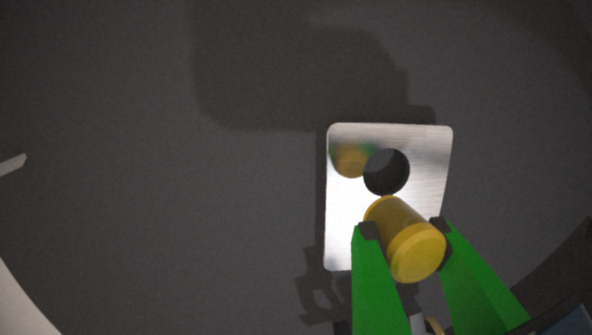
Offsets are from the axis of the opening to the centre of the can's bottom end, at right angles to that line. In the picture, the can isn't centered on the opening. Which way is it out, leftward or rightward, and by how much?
Leftward, 11.0 mm
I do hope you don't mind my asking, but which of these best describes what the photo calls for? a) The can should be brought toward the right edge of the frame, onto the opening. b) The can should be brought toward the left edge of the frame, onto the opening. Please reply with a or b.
a
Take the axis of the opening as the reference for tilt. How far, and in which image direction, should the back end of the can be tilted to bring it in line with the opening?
5° to the left
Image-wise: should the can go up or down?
Up
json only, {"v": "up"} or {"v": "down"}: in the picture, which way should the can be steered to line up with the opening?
{"v": "up"}
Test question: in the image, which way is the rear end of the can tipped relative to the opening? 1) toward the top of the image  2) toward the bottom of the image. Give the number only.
1
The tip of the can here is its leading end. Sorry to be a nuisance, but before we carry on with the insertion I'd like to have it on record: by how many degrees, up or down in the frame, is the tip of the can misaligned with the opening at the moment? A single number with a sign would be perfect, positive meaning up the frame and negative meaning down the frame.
-3°
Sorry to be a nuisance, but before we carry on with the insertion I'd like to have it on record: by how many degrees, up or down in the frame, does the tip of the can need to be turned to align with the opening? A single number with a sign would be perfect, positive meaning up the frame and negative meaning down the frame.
+3°
